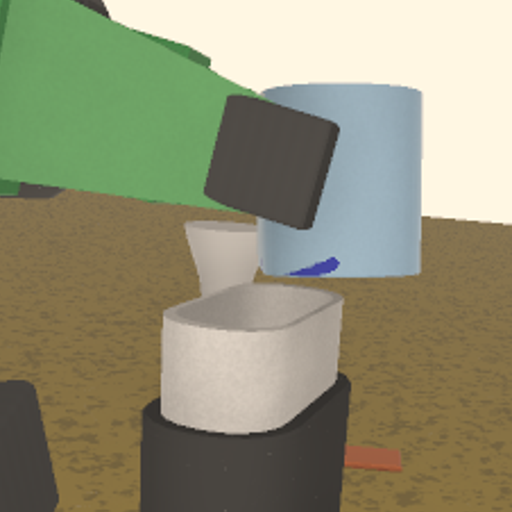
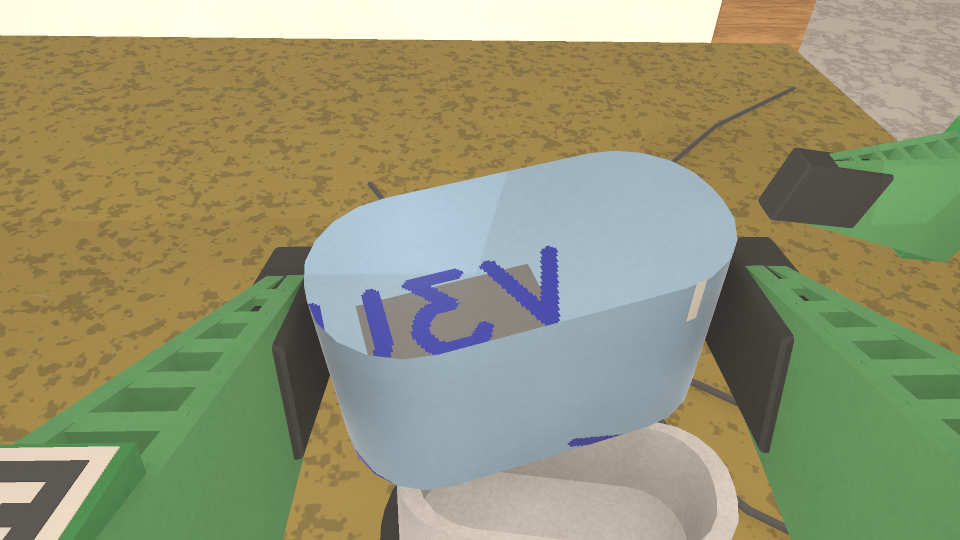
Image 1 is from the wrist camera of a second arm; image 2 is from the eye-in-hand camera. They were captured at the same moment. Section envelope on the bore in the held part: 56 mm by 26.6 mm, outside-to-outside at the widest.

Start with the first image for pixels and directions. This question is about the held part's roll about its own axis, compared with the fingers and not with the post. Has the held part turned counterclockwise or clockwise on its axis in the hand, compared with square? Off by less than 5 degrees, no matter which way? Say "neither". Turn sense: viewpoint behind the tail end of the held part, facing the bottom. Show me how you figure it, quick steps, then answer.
Across its bottom, its midline runs from (260, 269) to (403, 268)
Square in the fingers, that would run from (262, 268) to (404, 269)
So it's rolled about 17° counterclockwise
Answer: Counterclockwise
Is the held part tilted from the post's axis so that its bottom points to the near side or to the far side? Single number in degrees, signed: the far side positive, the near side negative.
-6
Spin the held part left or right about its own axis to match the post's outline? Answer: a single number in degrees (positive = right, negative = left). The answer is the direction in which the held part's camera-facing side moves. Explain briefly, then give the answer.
Across its bottom, its midline runs from (260, 269) to (403, 268)
Matched to the post, that would run from (265, 268) to (402, 269)
So it's rolled about 23° right
Answer: -23
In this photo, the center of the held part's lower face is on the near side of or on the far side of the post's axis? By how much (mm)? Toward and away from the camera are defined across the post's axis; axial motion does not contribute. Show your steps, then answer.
The first image: bottom at (332, 269), post at (260, 303)
The second image: bottom at (520, 379), post at (565, 474)
Let g be the gap along the axis, d the offset away from the first image's camera, and s the offset to the right in the first image
s ≈ 14.5 mm
In the first image it looks 8.3 mm out along the axis: 0.98 g + 0.19 d - 0.01 s = 8.3
In the second image it looks -10.8 mm across the axis (right is positive): -0.88 d - 0.48 s = -10.8
Solving: g = 7.8 mm, d = 4.4 mm
Answer: 4.4 mm to the far side
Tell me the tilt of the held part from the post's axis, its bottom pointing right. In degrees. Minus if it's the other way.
5
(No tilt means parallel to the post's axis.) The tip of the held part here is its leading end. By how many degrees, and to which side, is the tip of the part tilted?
5° to the right
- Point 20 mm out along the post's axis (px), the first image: (266, 205)
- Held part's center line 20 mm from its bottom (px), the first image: (331, 170)
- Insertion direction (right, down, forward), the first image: [-0.08, 0.95, 0.29]
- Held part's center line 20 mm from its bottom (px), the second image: (522, 302)
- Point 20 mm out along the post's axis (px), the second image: (582, 394)
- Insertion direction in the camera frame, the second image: [-0.05, 0.77, 0.63]
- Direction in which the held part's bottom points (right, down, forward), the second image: [0.03, 0.71, 0.71]
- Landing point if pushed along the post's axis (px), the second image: (516, 408)
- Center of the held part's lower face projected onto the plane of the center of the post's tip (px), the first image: (329, 305)
